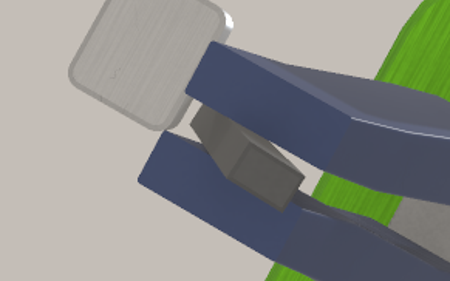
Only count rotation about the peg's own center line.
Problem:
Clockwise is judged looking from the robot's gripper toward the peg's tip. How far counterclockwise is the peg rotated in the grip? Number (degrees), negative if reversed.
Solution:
4.2
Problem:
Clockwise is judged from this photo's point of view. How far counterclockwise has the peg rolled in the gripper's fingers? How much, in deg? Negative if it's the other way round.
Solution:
-4.2
